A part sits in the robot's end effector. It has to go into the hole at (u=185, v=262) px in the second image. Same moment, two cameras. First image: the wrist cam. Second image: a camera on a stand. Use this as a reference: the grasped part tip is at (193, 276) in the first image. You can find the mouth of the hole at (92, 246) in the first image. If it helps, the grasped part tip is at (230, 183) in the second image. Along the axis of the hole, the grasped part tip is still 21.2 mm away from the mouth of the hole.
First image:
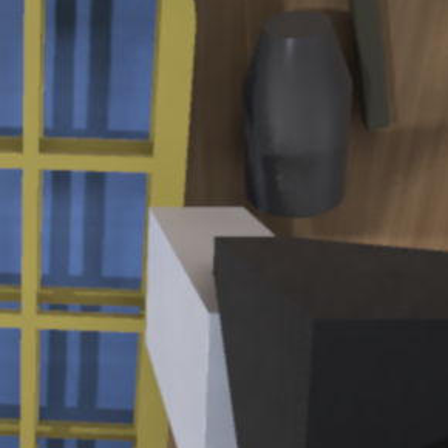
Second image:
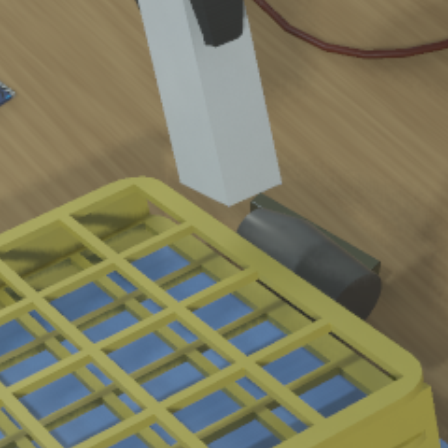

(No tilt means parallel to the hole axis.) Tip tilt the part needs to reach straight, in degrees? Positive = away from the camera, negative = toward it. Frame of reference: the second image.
+6°
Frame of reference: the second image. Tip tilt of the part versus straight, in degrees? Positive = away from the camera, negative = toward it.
-6°
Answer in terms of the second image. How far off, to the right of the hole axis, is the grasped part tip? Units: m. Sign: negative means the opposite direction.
0.0217
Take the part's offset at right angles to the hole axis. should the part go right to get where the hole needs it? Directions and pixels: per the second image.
no
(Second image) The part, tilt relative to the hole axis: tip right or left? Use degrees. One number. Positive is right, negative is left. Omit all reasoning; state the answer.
0
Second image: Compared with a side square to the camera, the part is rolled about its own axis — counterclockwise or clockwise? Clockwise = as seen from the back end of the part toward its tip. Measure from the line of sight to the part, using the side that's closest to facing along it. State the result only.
Counterclockwise
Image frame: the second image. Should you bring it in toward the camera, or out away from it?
In toward the camera
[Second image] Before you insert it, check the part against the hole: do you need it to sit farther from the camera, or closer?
Closer
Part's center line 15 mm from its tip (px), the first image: (204, 294)
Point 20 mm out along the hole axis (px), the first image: (92, 273)
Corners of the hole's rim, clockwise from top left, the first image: (38, 169), (152, 172), (144, 319), (36, 314)
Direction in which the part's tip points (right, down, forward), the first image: [0.00, -0.20, 0.98]
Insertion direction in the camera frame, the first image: [0.05, -0.29, 0.95]
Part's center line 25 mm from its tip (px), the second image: (216, 118)
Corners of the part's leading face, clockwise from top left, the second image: (180, 183), (232, 161), (281, 183), (228, 206)
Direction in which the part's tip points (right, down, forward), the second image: [0.21, 0.90, 0.39]
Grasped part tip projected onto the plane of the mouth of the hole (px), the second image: (241, 233)
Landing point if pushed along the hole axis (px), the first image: (184, 246)
